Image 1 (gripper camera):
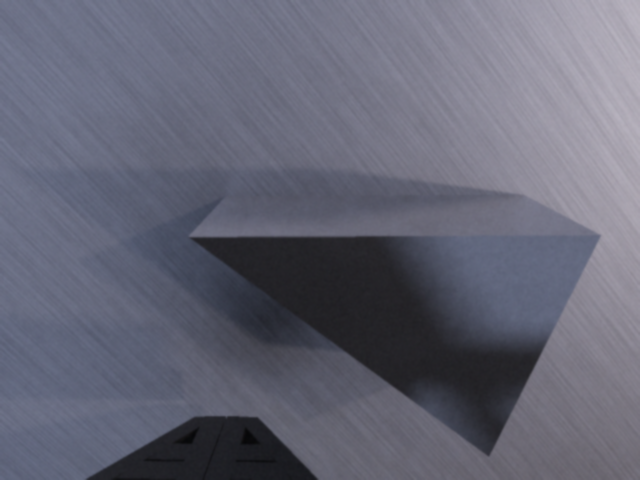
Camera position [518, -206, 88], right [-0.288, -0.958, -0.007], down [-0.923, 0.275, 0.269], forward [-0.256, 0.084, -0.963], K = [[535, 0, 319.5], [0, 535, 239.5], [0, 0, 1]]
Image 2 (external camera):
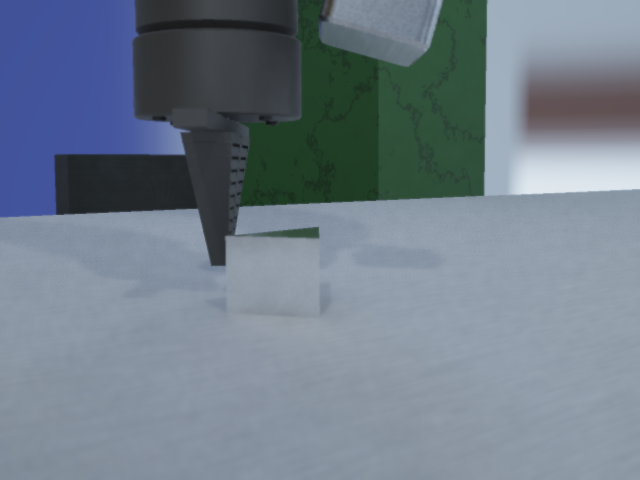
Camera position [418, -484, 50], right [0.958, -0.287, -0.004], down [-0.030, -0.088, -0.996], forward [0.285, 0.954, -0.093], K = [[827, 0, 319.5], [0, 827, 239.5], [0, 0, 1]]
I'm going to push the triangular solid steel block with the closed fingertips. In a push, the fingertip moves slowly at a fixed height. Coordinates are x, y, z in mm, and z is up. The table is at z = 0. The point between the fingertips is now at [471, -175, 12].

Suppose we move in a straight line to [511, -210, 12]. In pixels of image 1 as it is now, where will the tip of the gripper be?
[364, 130]

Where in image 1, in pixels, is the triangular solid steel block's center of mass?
[411, 280]

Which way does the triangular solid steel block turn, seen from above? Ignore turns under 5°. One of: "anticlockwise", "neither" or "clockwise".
clockwise
